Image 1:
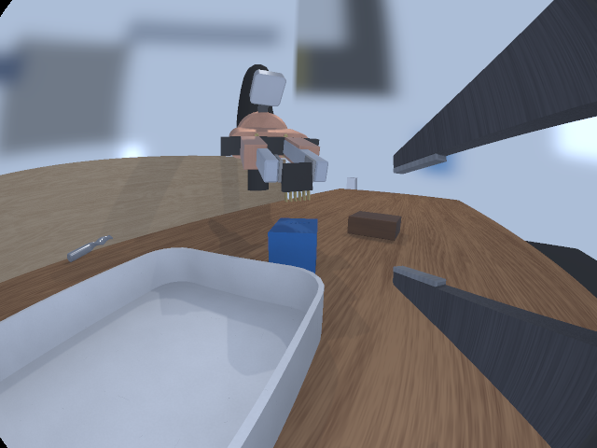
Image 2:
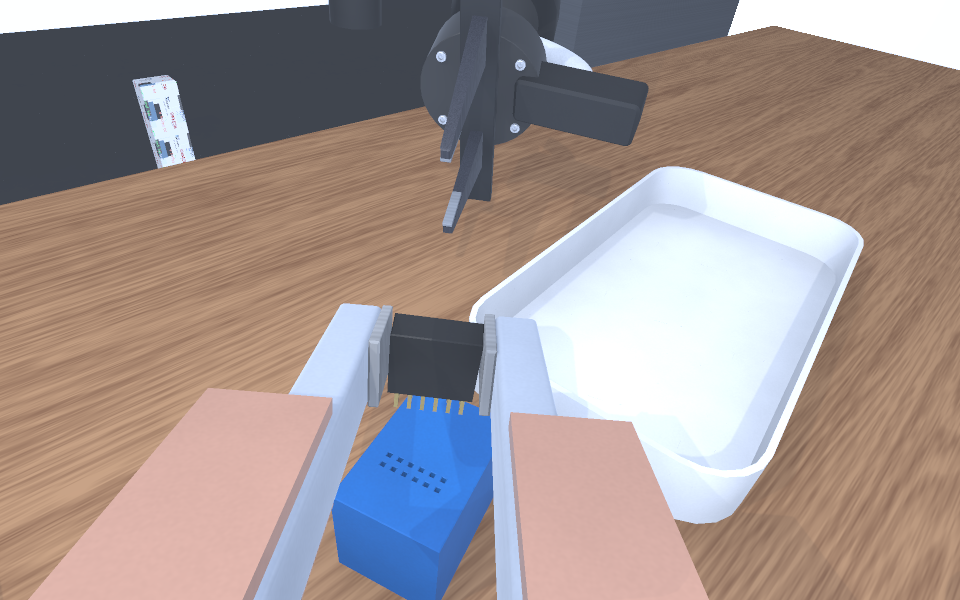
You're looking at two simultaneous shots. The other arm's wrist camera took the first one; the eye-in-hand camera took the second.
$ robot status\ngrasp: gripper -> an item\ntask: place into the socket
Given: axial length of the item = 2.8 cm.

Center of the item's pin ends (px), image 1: (297, 200)
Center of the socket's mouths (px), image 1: (297, 222)
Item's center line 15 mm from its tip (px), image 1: (296, 180)
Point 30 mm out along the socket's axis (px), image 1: (298, 185)
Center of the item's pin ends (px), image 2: (428, 404)
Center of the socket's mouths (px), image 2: (412, 471)
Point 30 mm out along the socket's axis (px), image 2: (414, 400)
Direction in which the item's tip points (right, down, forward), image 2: [-0.13, 0.75, 0.64]
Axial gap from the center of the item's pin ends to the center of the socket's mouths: 19 mm
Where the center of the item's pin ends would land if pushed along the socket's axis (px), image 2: (426, 447)
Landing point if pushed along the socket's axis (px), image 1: (297, 225)
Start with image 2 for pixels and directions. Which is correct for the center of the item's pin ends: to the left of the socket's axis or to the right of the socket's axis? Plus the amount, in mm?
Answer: 4 mm right
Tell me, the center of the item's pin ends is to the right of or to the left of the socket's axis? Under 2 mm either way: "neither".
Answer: Right
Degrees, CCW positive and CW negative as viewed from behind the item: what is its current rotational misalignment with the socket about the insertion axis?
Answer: 23.4°
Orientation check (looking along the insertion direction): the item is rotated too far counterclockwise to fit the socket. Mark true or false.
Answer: True
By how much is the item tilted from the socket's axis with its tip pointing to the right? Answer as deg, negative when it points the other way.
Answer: -3.0
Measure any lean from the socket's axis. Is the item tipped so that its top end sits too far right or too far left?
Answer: right
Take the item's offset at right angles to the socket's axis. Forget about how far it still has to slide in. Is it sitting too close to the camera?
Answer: No
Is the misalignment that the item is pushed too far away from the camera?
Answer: Yes
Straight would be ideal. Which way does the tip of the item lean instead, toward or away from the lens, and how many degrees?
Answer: Away from the lens, 1.7°
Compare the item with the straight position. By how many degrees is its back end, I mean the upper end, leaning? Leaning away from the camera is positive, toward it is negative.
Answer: -1.7°
